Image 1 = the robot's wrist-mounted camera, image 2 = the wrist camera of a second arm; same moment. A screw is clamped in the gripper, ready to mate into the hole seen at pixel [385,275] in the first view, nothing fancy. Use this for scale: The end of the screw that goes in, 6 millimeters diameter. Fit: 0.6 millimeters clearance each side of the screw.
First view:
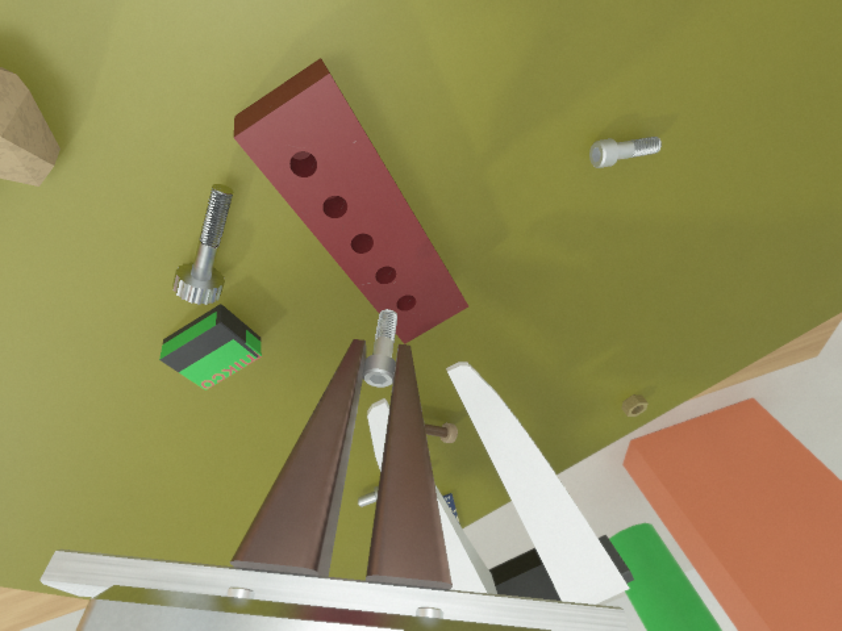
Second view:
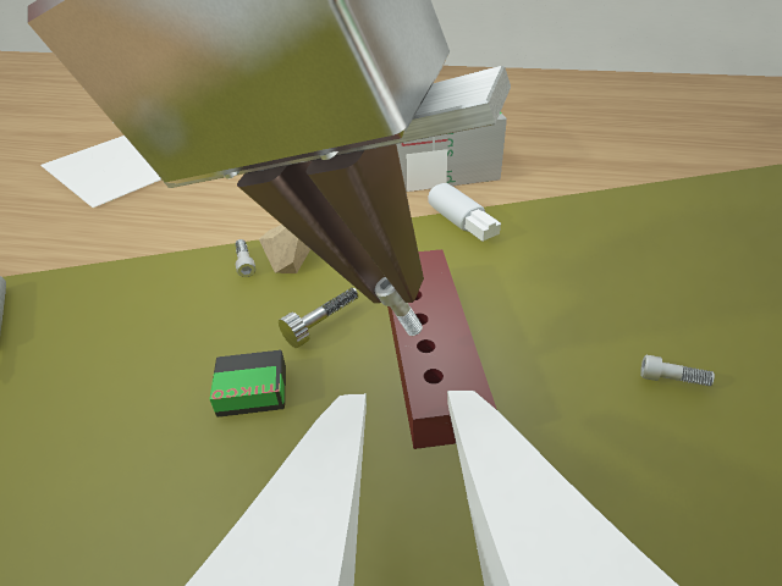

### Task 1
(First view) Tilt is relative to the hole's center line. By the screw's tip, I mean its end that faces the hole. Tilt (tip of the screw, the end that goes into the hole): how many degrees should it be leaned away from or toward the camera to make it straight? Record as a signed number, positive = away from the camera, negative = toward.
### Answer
5.0°

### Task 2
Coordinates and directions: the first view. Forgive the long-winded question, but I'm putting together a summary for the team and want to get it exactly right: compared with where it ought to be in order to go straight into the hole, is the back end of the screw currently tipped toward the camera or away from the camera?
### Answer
Away

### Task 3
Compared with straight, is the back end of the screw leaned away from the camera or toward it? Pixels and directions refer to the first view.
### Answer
Away from the camera

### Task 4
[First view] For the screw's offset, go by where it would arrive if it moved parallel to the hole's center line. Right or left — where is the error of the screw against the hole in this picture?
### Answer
Left

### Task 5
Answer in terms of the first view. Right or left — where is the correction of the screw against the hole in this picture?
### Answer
Right

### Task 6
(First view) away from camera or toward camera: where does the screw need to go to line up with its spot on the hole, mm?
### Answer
toward camera, 5 mm

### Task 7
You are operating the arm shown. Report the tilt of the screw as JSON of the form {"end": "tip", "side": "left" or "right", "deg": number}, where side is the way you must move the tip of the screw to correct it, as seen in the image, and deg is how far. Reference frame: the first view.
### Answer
{"end": "tip", "side": "left", "deg": 22.2}
